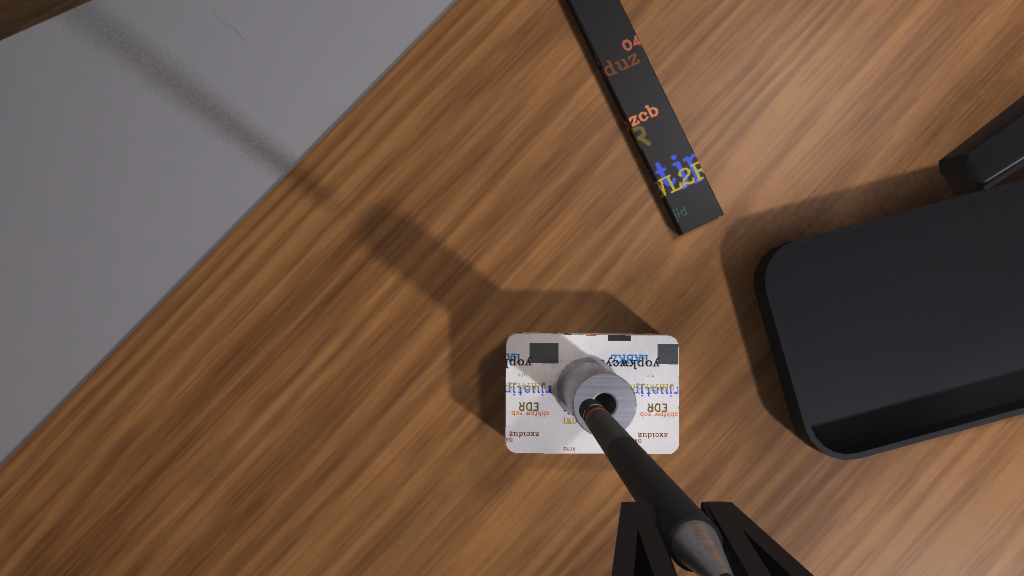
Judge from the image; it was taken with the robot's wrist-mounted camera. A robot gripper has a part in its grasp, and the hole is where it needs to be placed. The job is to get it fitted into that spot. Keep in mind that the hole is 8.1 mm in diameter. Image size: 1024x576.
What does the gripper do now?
Shift the part 6.5 mm right. Then slide it straight in.
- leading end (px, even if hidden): (590, 409)
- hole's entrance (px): (604, 404)
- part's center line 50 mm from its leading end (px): (617, 444)
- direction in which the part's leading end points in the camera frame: [0.00, 0.04, 1.00]
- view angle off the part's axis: 12 degrees
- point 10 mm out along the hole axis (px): (609, 409)

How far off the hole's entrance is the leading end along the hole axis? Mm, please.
Can't tell exactly when looking along the axis: about 0 to 19 mm. A side view would help.
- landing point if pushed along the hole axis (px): (585, 404)
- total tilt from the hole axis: 0 degrees
